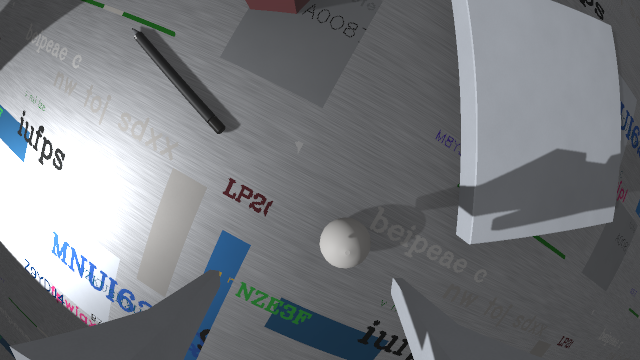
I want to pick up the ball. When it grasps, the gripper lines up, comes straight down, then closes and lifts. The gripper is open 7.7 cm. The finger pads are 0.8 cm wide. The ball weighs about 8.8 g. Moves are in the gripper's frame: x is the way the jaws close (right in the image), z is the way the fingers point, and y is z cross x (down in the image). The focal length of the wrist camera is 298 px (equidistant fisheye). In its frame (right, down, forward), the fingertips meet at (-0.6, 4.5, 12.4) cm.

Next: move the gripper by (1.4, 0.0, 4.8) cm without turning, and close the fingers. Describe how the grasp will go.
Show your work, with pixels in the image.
Open fingertips: (266, 243) and (395, 247)
Their height above the table: 1.8 cm
Way in: clear.
The fingers overlap it by 1.3 cm from their tips.
Width at the pads: 2.9 cm
Once gripped, the pads press on it about 10° from head-on.
Weight: about 8.8 g
Center of mass: (345, 243), 0.1 cm horizontally from the middle of where it's gripped
The pads can hold that.
Answer: It's held firmly, and lifts cleanly.
